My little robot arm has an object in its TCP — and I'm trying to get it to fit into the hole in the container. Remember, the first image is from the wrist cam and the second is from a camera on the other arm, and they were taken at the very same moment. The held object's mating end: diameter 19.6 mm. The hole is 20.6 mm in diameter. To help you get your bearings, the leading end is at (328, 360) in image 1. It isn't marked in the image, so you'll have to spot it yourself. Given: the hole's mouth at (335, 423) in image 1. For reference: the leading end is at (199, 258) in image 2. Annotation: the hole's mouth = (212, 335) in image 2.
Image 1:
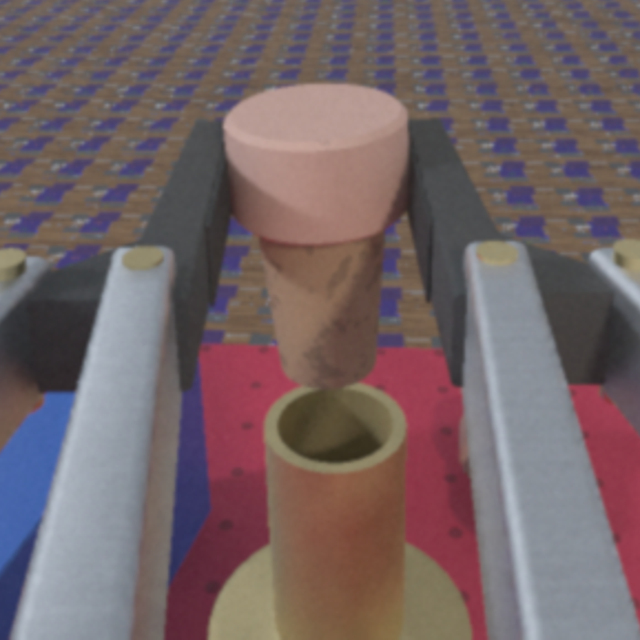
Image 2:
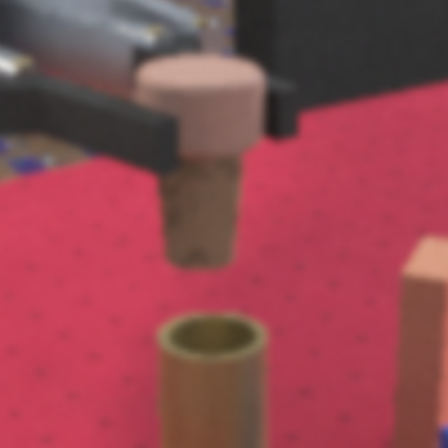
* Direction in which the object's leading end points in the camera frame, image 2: [0.01, 0.88, 0.48]
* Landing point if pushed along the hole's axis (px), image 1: (330, 444)
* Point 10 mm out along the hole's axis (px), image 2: (212, 295)
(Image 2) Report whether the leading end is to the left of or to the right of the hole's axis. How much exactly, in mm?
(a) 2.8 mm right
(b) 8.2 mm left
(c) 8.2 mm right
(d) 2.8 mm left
d
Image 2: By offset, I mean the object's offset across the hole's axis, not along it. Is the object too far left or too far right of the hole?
left
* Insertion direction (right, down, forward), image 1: [0.02, 0.94, 0.33]
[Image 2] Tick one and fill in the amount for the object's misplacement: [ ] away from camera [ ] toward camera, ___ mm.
Away from camera, 4.9 mm
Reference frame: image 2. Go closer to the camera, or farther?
Closer.
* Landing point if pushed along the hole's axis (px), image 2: (200, 326)
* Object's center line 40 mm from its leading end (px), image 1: (316, 134)
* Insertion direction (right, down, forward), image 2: [0.03, 0.87, 0.50]
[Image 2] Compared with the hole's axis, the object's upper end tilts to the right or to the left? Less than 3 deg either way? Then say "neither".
neither
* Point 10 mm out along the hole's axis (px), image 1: (334, 375)
